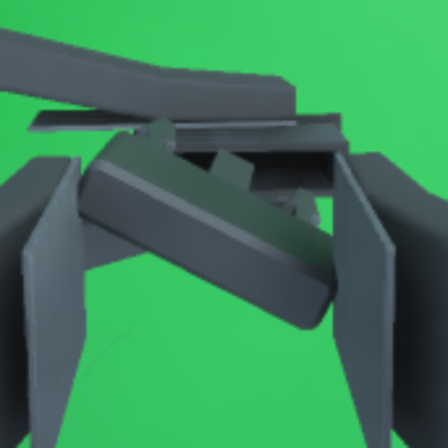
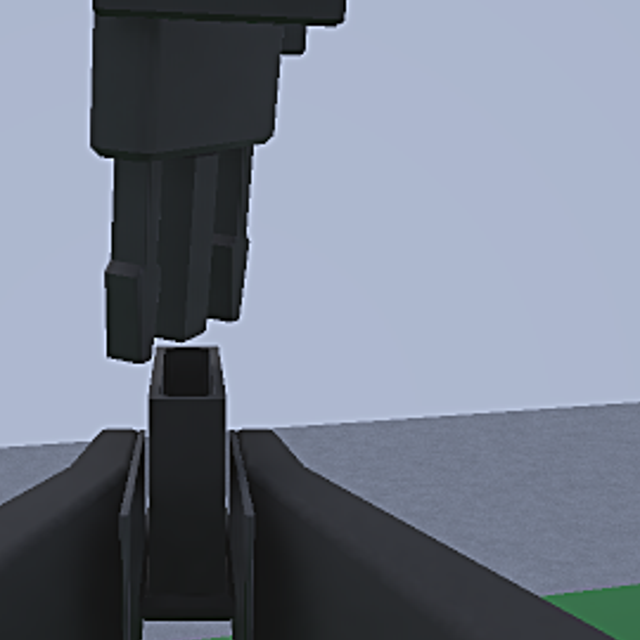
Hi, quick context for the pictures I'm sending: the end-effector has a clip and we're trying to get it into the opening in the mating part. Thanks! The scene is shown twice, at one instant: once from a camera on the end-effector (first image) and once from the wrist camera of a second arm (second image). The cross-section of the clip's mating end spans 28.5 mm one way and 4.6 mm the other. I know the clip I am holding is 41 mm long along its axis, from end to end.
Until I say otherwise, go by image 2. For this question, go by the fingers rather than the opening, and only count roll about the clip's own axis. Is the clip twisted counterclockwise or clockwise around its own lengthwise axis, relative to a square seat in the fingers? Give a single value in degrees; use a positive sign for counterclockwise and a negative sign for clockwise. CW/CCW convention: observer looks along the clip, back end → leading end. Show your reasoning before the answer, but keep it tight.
Across its leading end, its midline runs from x=161, y=332 to x=195, y=339
Square in the fingers, that would run from x=158, y=335 to x=197, y=337
So it's rolled about 27° clockwise
Answer: -27

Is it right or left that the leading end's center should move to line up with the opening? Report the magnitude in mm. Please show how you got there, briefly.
Leading end at x=178, y=336, opening at x=187, y=369
Gap along the axis ≈ 4.4 mm
Pushed straight in, it lands at x=178, y=372
Its miss has a component of 9.2 px left
Scale that way ≈ 8.29 px/mm
Offset = 9.2 / 8.29 = 1.1 mm
Answer: Right, 1.1 mm

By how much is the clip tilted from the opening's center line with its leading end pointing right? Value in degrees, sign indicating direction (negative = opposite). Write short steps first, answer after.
Leading end at x=178, y=336
30 mm back along its center line: x=194, y=70
If it were straight, that would be at x=177, y=70
The difference has a component of 17.0 px right
At about 9.07 px/mm, that's 17.0 / 9.07 = 1.9 mm
Its back end leans asin(1.9 / 30) = 4° that way, so its leading end points left
Answer: -4

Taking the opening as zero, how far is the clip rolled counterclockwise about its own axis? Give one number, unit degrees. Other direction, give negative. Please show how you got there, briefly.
Across its leading end, its midline runs from x=161, y=332 to x=195, y=339
Matched to the opening, that would run from x=158, y=335 to x=197, y=337
So it's rolled about 27° clockwise
Answer: -27

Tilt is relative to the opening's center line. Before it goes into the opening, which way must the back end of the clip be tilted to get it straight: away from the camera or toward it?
The back end must be tilted 6° away from the camera.

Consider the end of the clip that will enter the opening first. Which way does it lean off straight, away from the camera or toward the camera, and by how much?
Away from the camera, 6°
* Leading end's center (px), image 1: x=230, y=169
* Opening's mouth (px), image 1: x=242, y=171
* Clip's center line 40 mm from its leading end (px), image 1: x=203, y=246
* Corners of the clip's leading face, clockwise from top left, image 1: x=159, y=116, x=315, y=195, x=301, y=221, x=146, y=143
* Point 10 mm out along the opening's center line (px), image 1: x=244, y=182
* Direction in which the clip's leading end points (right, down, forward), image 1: [0.10, -0.22, 0.97]
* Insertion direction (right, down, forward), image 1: [0.00, -0.15, 0.99]
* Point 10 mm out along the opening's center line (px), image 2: x=187, y=287
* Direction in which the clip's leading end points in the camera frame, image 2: [-0.06, 0.93, 0.36]
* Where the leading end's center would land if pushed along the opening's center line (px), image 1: x=230, y=164

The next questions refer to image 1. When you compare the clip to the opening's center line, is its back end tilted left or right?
Left

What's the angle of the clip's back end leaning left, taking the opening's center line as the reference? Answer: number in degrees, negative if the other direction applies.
+6
